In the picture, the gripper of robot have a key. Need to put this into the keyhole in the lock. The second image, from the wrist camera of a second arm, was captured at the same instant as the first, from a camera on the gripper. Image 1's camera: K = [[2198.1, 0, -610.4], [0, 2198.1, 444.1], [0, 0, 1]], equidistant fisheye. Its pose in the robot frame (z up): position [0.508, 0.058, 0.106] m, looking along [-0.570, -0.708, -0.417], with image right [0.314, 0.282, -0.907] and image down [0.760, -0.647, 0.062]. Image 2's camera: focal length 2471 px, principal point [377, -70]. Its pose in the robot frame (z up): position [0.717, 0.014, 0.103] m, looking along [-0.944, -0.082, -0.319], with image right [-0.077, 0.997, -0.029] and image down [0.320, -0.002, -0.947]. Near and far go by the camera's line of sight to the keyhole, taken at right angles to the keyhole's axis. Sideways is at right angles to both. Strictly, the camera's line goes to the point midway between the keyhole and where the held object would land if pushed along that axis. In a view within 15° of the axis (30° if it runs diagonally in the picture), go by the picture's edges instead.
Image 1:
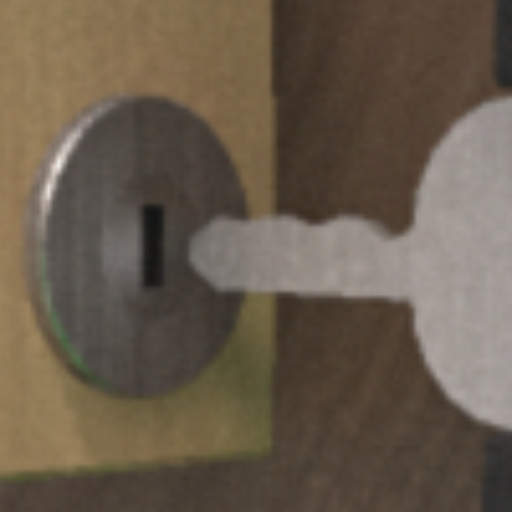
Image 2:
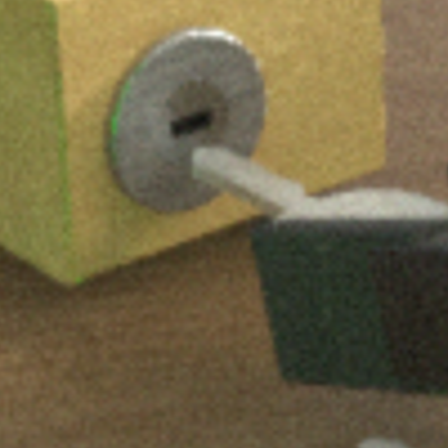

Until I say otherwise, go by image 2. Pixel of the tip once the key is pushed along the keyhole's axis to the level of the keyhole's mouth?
[191, 152]
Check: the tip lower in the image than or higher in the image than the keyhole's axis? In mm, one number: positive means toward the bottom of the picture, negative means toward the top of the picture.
+3
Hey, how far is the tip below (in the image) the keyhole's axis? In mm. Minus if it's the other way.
+3
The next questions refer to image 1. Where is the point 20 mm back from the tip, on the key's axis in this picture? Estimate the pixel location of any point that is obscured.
[379, 257]
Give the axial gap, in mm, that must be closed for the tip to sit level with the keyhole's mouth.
1 mm
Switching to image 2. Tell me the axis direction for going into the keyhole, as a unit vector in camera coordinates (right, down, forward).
[-0.64, -0.23, 0.73]
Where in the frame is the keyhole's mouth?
[192, 123]
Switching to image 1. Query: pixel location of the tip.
[198, 250]
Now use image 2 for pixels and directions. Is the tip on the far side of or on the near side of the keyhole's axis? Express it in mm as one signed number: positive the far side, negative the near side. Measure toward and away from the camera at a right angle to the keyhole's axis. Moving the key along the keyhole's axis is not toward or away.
+2
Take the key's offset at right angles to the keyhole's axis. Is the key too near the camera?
No
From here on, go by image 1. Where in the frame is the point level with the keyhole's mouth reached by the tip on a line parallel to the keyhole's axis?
[186, 250]
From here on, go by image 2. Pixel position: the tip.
[197, 155]
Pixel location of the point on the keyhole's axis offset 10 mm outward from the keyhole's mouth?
[237, 145]
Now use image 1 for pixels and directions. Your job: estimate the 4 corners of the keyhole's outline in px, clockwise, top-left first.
[141, 204], [164, 205], [164, 287], [141, 288]
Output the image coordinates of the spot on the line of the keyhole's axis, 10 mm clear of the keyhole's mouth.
[239, 249]
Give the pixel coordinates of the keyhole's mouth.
[152, 246]
